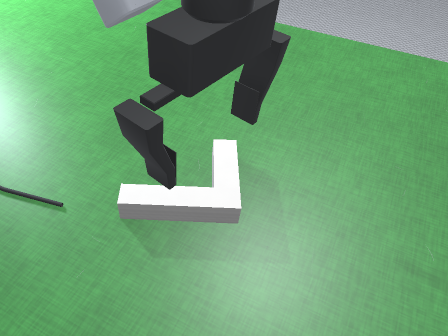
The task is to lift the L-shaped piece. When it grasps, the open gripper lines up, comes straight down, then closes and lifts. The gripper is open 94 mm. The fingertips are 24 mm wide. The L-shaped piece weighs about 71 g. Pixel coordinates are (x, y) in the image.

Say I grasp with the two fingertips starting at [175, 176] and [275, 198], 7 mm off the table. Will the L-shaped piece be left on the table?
No
